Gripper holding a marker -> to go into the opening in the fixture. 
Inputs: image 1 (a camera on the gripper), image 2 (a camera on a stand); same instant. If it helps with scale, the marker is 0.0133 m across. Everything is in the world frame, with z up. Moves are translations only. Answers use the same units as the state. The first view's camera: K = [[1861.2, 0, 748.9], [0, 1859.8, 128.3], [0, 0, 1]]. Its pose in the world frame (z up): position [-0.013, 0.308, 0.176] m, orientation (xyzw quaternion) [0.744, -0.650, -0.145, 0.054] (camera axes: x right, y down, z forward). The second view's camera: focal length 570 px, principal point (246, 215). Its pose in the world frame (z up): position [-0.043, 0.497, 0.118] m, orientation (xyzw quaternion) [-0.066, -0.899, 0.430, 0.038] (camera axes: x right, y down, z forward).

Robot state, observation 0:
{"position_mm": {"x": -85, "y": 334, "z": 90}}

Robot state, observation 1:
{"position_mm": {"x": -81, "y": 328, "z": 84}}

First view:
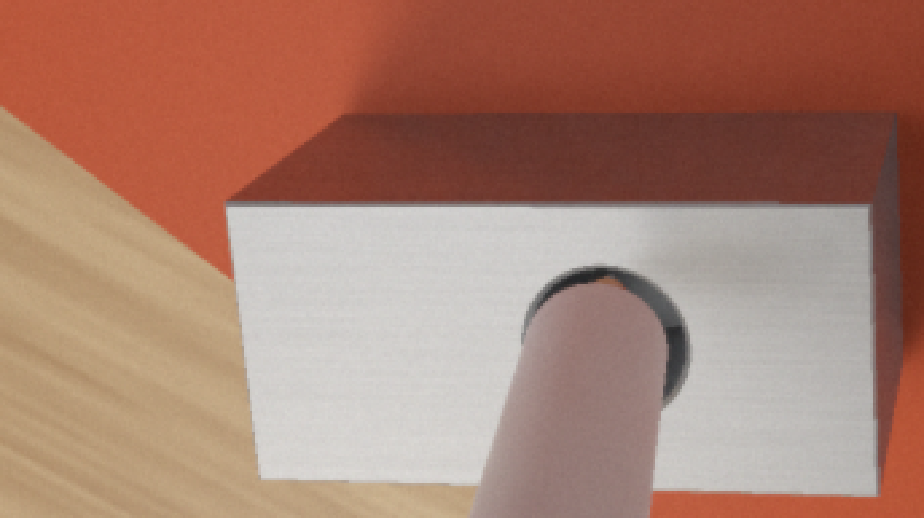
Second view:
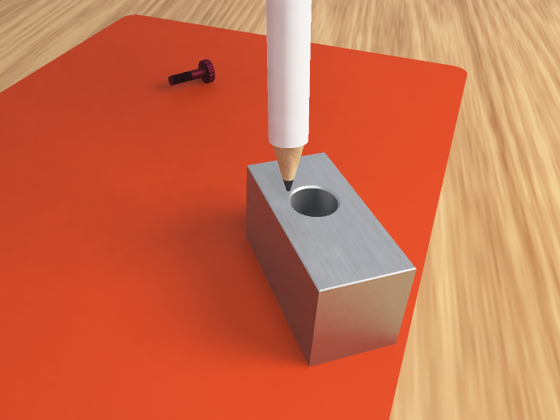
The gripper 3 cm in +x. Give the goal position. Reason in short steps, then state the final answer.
Now at {"x": -81, "y": 328, "z": 84}
Move by {"x": 30, "y": 0, "z": 0}
x: -81 + 30 = -51
y: 328 + 0 = 328
z: 84 + 0 = 84
Final answer: {"x": -51, "y": 328, "z": 84}
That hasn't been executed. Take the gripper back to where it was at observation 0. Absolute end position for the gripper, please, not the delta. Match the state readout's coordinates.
{"x": -85, "y": 334, "z": 90}
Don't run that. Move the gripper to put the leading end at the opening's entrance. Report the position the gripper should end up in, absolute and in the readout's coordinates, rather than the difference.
{"x": -91, "y": 329, "z": 79}
